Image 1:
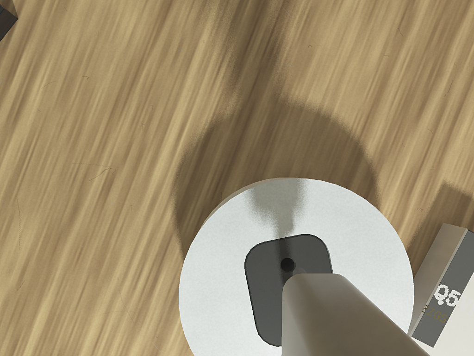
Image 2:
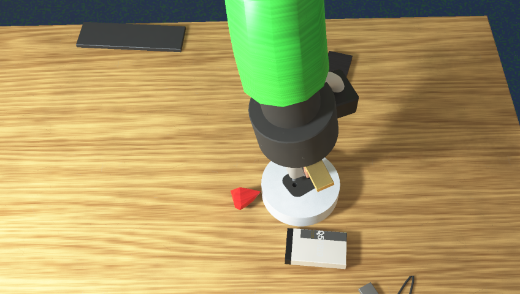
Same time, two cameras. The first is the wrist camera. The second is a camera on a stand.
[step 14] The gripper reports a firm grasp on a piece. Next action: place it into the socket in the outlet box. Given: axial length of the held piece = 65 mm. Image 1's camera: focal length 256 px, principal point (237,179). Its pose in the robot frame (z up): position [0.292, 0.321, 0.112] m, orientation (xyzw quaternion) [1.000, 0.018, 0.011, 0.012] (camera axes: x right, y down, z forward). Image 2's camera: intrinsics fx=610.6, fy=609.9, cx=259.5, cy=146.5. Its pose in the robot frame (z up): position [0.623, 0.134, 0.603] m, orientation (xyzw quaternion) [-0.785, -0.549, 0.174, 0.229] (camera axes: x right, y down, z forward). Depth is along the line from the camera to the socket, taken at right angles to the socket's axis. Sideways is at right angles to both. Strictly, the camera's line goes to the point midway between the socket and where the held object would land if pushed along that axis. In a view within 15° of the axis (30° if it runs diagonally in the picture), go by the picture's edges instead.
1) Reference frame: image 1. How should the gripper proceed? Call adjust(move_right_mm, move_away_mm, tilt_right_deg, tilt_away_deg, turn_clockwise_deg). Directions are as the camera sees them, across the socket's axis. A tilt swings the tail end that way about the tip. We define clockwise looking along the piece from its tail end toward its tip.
adjust(0.0, 0.0, 0, 0, -12)

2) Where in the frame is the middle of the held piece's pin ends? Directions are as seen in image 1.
(298,301)

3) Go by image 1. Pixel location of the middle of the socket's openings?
(292,290)

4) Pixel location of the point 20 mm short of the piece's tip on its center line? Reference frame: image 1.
(318,340)

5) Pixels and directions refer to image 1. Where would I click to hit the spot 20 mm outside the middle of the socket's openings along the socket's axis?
(309,322)

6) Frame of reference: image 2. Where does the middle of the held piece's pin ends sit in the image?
(302,177)

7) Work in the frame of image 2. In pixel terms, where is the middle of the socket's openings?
(301,180)

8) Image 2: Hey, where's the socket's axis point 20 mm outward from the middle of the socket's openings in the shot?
(302,171)

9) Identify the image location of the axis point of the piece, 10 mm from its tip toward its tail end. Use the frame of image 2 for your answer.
(302,172)

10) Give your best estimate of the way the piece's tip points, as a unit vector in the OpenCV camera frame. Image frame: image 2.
[0.02, 0.55, 0.84]

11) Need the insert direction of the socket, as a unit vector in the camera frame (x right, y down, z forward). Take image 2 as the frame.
[0.02, 0.55, 0.84]

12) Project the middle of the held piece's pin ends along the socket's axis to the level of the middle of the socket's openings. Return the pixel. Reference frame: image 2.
(301,180)

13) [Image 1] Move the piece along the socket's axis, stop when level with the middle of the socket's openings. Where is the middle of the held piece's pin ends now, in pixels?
(292,290)
